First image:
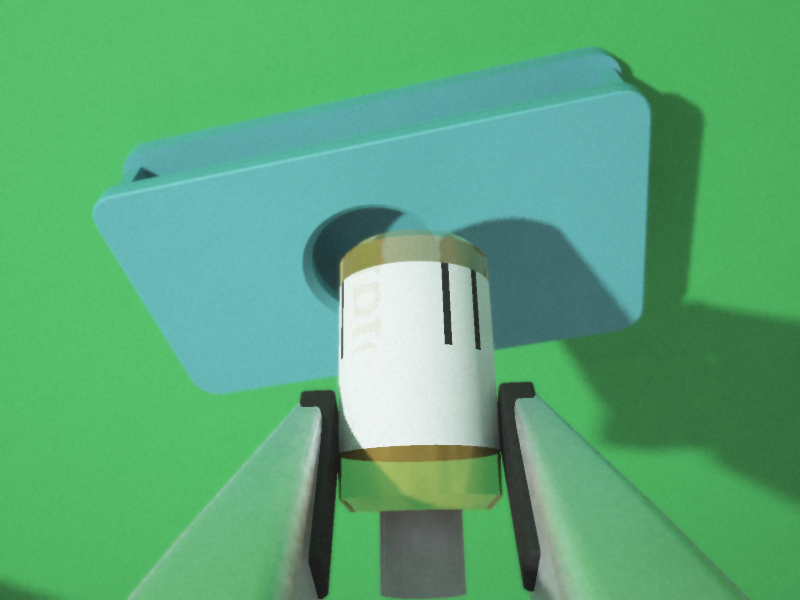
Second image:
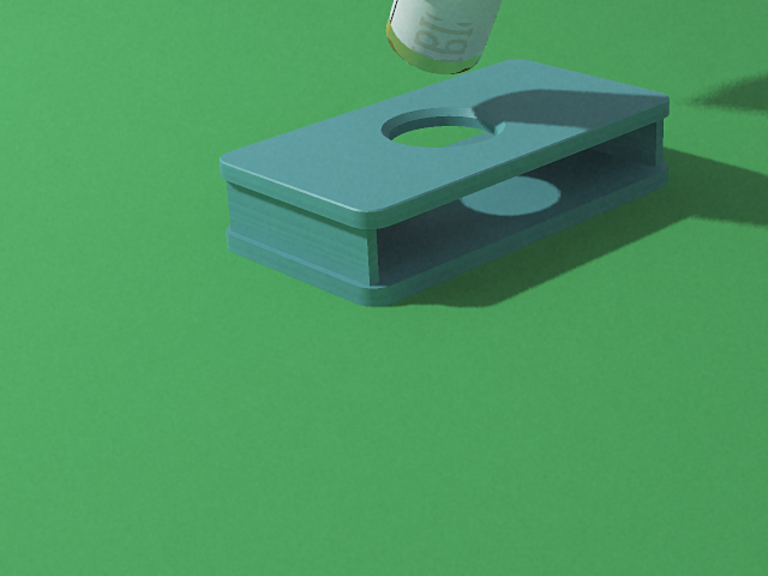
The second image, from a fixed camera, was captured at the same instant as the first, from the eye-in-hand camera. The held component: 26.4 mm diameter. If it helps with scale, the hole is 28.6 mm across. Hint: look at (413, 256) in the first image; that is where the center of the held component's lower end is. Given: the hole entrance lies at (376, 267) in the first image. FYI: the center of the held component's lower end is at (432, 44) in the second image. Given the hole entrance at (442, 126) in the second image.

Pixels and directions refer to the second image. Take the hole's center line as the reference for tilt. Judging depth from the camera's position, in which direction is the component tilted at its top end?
Toward the camera's position

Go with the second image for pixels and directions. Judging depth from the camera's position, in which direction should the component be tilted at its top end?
Away from the camera's position

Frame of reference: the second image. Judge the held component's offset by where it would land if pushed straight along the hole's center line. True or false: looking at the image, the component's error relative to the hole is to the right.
False

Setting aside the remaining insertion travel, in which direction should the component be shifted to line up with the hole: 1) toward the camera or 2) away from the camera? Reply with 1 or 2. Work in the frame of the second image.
1

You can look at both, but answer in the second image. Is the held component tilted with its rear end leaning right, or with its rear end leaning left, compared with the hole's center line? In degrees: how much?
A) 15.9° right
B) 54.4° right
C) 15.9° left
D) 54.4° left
A

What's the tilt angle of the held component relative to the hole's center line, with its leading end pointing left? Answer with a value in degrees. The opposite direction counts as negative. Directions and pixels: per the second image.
15.9
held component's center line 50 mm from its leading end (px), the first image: (421, 551)
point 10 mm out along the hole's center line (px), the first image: (375, 296)
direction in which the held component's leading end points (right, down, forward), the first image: [-0.02, -0.94, 0.34]
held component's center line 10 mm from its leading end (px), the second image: (442, 16)
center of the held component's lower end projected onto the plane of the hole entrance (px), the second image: (435, 106)
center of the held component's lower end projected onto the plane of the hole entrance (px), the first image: (410, 206)
